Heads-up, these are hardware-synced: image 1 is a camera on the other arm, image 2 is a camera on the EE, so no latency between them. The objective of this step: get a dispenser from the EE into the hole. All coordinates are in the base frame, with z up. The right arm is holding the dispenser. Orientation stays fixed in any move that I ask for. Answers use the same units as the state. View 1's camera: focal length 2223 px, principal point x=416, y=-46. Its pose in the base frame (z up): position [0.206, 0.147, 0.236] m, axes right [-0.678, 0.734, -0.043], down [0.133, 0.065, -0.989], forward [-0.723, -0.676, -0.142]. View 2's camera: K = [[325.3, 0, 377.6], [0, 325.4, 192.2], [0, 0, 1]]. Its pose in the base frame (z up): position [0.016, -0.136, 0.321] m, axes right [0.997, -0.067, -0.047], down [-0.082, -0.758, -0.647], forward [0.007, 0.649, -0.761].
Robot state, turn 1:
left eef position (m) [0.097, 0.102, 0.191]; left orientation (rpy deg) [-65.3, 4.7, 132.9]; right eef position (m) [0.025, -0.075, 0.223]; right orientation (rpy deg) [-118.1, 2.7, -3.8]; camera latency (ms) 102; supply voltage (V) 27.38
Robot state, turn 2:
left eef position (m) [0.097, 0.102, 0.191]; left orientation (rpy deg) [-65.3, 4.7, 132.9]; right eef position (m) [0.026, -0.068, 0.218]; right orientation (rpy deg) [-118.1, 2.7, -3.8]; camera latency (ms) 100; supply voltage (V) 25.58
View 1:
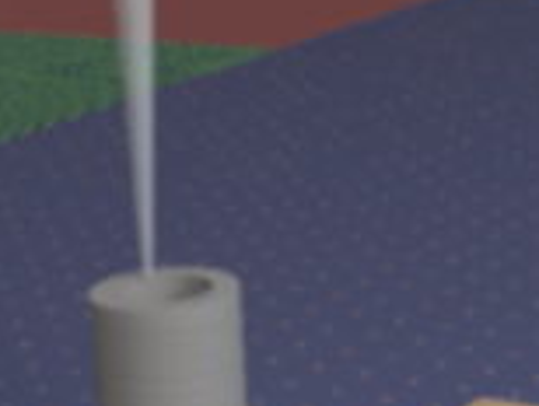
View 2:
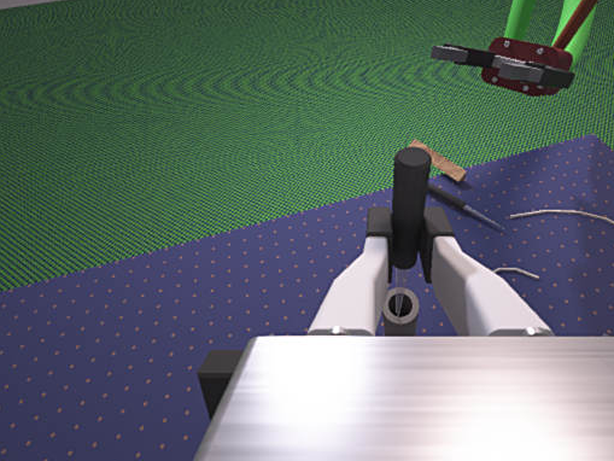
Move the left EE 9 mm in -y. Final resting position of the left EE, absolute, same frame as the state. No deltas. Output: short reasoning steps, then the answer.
Now at [0.097, 0.102, 0.191]
Move by [0.000, -0.009, 0.000]
x: 0.097 + 0.000 = 0.097
y: 0.102 - 0.009 = 0.093
z: 0.191 + 0.000 = 0.191
Answer: [0.097, 0.093, 0.191]
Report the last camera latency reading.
100 ms
